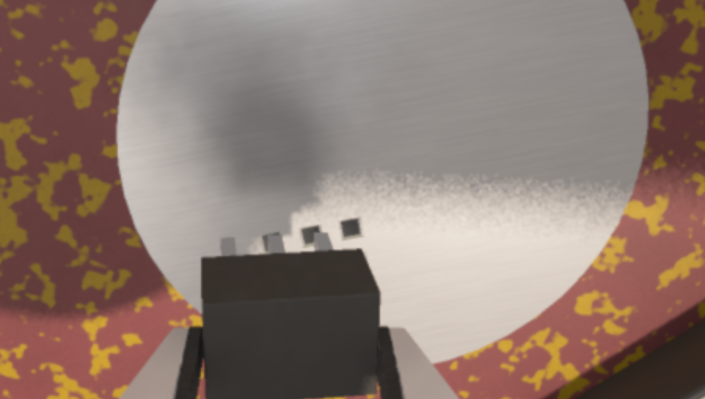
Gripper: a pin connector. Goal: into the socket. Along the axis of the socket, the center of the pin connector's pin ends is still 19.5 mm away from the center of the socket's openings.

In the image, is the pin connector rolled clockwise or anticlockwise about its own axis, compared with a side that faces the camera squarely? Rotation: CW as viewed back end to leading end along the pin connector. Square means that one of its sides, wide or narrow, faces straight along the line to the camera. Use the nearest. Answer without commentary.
Clockwise

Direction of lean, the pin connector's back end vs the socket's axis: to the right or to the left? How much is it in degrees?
Right, 3°

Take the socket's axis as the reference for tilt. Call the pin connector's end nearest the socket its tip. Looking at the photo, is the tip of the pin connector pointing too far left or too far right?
It's pointing too far left.

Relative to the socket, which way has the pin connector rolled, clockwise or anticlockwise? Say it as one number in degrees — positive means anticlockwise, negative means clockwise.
-10

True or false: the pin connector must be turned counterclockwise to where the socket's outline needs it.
True

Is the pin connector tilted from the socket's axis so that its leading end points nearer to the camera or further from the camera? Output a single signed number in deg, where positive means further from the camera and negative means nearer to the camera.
0

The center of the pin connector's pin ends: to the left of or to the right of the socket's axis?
Left

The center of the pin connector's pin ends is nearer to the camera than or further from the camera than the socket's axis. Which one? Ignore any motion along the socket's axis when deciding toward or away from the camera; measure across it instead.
Nearer

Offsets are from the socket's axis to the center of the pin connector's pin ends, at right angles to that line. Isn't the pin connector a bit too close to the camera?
Yes
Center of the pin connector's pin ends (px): (274, 262)
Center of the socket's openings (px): (315, 253)
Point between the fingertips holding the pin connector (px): (288, 340)
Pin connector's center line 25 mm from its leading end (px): (291, 347)
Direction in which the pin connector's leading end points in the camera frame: [-0.11, -0.31, 0.95]
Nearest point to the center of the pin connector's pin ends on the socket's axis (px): (324, 307)
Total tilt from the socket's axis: 3°
